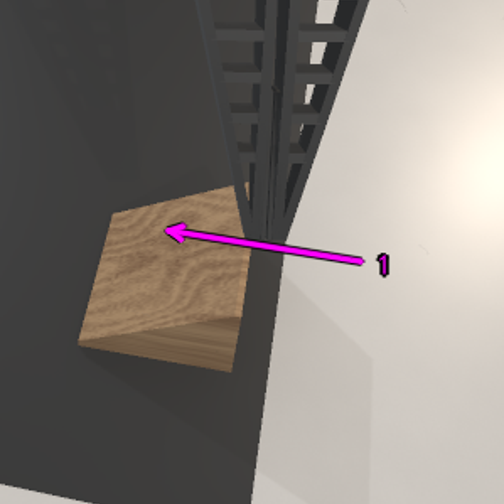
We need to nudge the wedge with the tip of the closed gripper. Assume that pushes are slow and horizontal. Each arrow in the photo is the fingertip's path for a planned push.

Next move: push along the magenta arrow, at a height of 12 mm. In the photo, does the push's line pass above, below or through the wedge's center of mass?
Above it

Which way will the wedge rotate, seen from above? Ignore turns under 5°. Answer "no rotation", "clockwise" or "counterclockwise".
counterclockwise
